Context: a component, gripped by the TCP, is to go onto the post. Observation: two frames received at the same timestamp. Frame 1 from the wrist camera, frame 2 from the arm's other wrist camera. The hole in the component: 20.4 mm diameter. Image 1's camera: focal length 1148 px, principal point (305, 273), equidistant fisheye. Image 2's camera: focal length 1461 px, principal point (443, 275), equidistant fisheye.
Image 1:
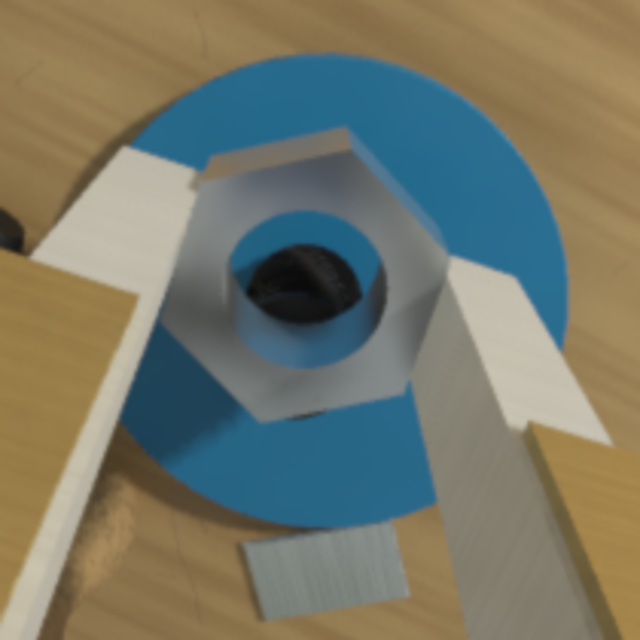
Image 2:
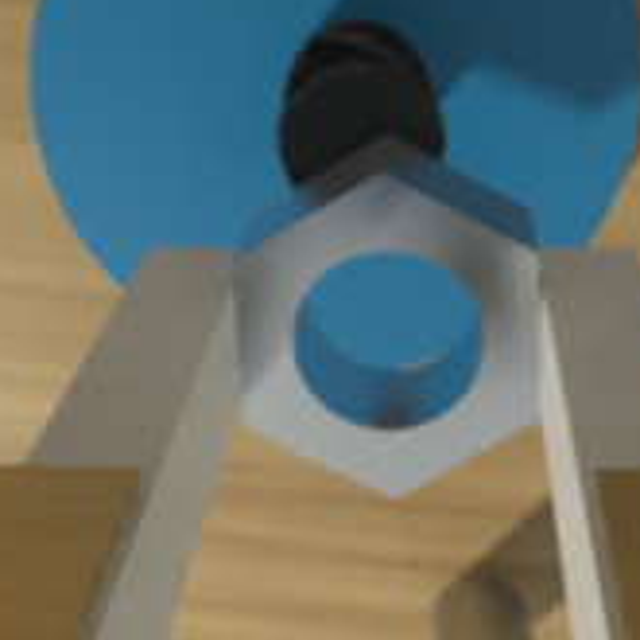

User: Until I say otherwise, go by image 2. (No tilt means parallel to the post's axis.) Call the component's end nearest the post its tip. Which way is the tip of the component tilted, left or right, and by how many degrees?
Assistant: Right, 4 degrees

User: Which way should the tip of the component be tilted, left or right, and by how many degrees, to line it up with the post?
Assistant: Left, 4 degrees

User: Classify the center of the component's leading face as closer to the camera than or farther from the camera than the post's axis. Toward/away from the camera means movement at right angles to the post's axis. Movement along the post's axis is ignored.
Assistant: Farther

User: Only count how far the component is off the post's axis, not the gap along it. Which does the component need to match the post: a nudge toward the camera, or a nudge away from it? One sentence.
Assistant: It needs a nudge toward the camera.

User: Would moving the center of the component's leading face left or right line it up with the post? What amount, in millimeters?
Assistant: Left, 2.2 mm

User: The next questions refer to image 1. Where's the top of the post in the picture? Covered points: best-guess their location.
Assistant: (291, 358)

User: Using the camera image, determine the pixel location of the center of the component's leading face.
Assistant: (304, 253)

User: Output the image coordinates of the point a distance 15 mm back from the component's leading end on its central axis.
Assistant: (304, 286)

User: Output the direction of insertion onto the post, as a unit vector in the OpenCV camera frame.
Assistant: [0.06, -0.26, 0.96]

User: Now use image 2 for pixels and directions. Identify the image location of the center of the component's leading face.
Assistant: (393, 288)

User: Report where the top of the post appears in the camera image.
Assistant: (361, 146)

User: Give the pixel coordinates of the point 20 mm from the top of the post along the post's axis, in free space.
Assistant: (364, 194)

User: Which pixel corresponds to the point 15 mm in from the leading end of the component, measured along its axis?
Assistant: (388, 335)

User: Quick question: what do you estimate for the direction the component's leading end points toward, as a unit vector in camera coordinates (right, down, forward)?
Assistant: [0.00, -0.33, 0.94]

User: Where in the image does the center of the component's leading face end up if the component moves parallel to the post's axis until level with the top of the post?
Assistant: (392, 279)

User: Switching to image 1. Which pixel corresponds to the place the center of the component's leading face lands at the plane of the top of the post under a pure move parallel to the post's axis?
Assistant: (306, 248)
